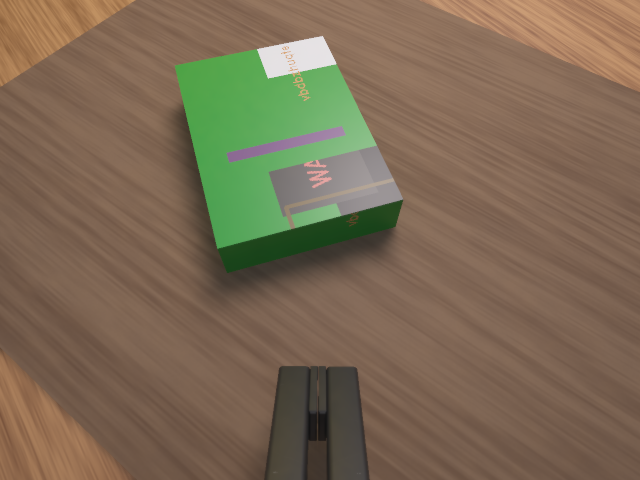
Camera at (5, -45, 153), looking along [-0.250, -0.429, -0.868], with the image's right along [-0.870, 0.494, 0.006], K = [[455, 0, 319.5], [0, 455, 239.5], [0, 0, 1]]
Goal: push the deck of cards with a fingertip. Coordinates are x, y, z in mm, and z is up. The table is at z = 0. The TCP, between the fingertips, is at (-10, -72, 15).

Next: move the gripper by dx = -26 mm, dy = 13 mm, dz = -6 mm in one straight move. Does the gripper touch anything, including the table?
No.

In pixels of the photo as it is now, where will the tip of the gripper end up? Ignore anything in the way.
(410, 378)
